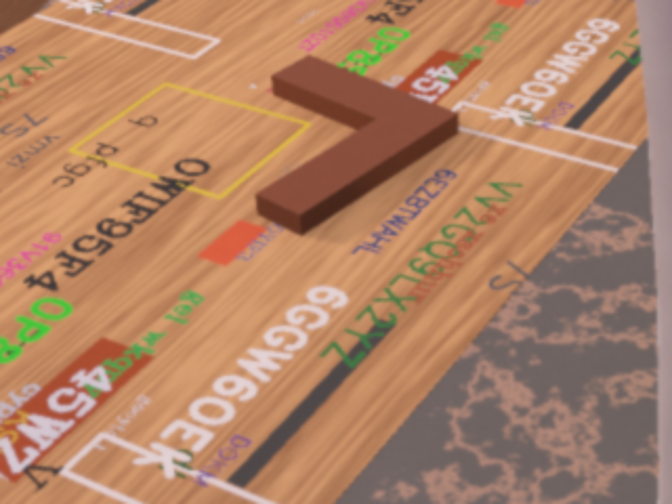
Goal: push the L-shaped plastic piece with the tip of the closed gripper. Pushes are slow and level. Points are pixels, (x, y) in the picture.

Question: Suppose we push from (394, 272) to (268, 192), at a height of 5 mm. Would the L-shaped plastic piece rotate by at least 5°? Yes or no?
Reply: Yes
